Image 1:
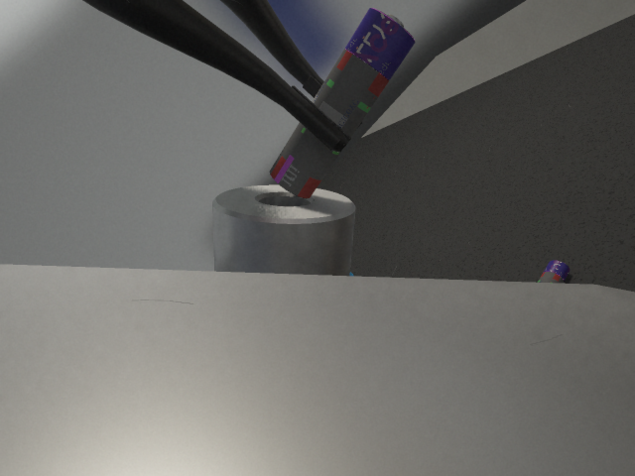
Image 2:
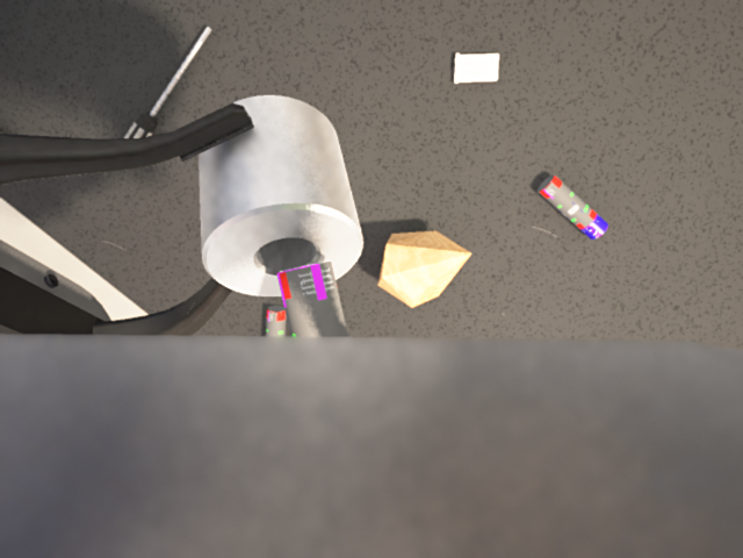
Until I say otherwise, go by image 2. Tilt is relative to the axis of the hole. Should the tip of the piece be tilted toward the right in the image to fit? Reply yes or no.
yes

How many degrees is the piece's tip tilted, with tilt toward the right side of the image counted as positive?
-4°

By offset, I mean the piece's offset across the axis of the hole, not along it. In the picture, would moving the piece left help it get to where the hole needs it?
Yes

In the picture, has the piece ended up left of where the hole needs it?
No

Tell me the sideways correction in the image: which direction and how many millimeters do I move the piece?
Left, 3.7 mm

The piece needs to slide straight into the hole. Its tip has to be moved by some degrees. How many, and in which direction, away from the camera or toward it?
30 degrees, away from the camera.

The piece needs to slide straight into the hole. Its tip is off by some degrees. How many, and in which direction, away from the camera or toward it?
30 degrees, toward the camera.
